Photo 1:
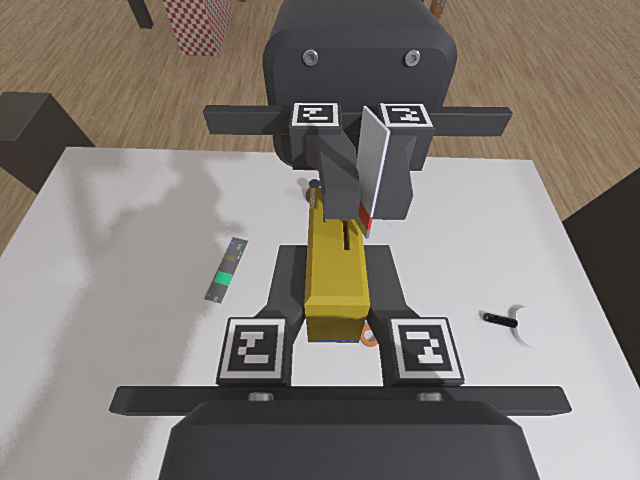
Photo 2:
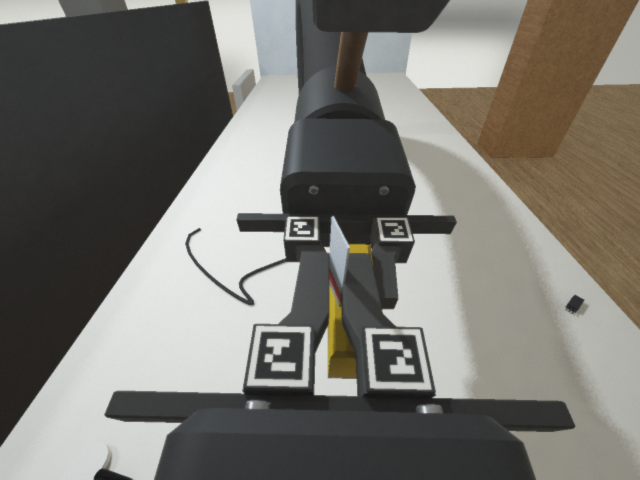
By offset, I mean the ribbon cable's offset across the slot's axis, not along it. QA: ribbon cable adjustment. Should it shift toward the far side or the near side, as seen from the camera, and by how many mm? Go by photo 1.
Near side, 3 mm
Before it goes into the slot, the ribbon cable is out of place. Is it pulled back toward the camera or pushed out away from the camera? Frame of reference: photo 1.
Pushed out
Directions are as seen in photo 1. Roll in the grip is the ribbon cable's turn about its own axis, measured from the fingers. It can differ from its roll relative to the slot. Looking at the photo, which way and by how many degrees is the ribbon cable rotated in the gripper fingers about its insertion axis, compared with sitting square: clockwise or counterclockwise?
counterclockwise, 20.5°
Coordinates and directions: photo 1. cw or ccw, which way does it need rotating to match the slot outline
cw
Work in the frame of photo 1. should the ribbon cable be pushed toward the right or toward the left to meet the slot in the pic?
toward the left
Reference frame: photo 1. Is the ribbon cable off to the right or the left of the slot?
It's off to the right.
